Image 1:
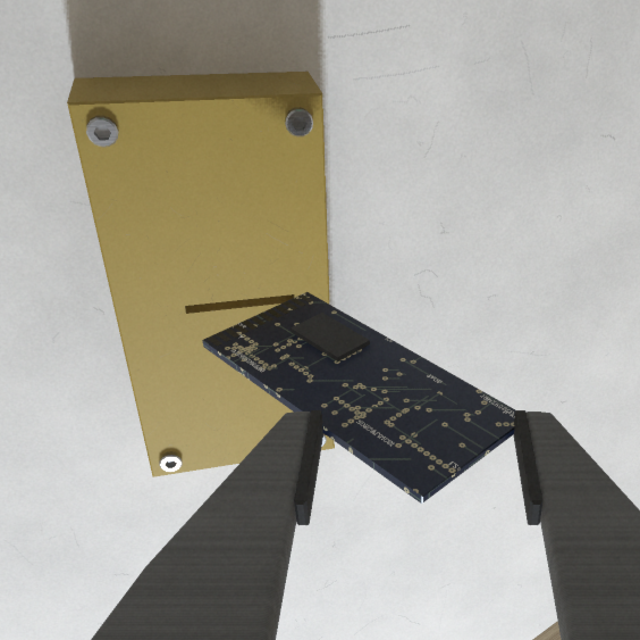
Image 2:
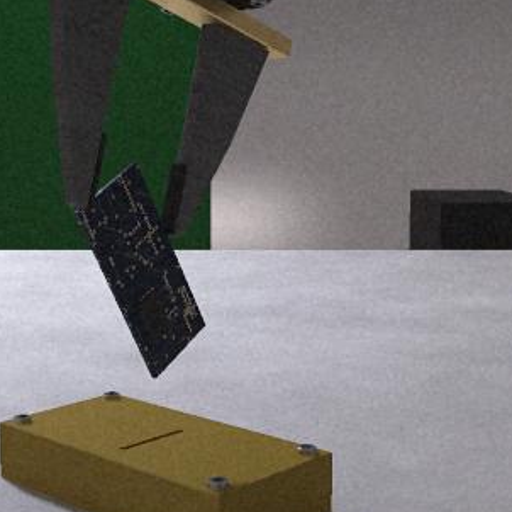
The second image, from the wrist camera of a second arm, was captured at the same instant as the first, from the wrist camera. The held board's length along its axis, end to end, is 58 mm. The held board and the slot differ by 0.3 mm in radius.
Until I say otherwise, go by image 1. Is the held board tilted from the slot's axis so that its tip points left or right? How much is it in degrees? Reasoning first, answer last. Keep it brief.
Tip at (257, 317)
50 mm back along its center line: (440, 434)
If it were straight, that would be at (295, 488)
The difference has a component of 157.5 px right
At about 6.42 px/mm, that's 157.5 / 6.42 = 24.5 mm
Its tail end leans asin(24.5 / 50) = 29° that way, so its tip points left
So: left, 29°
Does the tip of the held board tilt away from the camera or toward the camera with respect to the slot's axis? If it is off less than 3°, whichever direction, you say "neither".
neither
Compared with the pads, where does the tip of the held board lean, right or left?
left
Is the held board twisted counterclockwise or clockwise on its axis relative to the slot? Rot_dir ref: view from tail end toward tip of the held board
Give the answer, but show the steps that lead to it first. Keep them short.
Across its tip, its midline runs from (202, 343) to (306, 294)
Matched to the slot, that would run from (201, 340) to (307, 296)
So it's rolled about 2° counterclockwise
So: counterclockwise
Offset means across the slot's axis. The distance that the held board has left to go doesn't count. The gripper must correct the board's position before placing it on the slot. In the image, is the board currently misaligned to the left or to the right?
To the right
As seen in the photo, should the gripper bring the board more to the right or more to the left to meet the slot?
It should bring it more to the left.
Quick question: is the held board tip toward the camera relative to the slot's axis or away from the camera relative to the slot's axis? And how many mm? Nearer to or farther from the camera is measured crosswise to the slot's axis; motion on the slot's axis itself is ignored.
toward, 13.7 mm
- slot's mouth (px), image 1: (241, 303)
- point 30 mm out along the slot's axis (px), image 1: (254, 373)
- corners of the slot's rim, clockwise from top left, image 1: (184, 305), (294, 294), (295, 302), (186, 313)
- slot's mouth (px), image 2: (152, 439)
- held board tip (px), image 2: (179, 351)
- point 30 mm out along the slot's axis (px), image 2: (151, 345)
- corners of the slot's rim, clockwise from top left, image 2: (119, 448), (179, 429), (184, 431), (124, 450)
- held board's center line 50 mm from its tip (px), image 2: (117, 211)
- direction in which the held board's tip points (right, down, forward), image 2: [0.34, 0.81, 0.47]
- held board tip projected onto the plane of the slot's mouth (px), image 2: (180, 450)
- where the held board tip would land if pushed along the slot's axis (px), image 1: (242, 251)
